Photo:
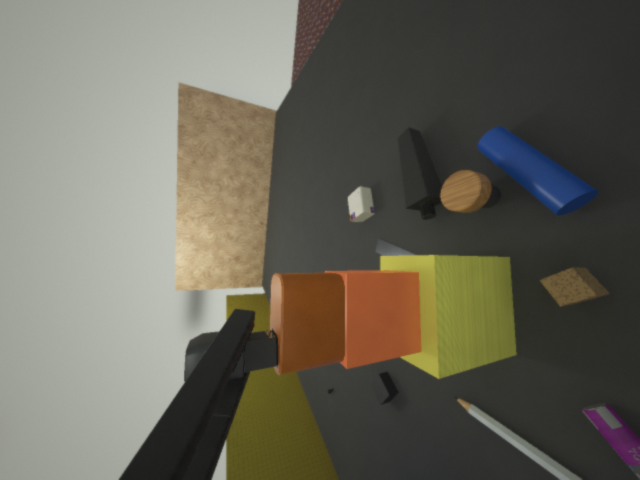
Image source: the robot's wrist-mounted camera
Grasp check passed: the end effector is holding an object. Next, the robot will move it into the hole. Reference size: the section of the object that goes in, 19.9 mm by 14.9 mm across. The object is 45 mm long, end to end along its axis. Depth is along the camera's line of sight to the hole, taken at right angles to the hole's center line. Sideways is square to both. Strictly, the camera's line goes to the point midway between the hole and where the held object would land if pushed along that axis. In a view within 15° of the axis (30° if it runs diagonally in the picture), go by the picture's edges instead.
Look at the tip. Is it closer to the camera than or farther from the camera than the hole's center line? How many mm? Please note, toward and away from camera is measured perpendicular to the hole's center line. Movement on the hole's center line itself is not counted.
Can't tell exactly from this view: somewhere between 10.0 mm closer and 2.0 mm farther. A closer look or another angle would help.
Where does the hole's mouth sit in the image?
(274, 346)
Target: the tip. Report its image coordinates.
(273, 346)
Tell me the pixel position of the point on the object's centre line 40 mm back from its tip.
(198, 357)
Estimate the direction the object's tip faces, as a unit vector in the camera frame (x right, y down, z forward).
[0.91, 0.04, 0.41]
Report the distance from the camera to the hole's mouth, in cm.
15.0 cm
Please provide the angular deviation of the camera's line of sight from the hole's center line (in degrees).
78 deg
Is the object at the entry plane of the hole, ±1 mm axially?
yes
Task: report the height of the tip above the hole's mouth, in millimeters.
0.6 mm
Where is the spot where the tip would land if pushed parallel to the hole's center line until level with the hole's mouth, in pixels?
(274, 346)
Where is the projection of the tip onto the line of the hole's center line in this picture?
(273, 346)
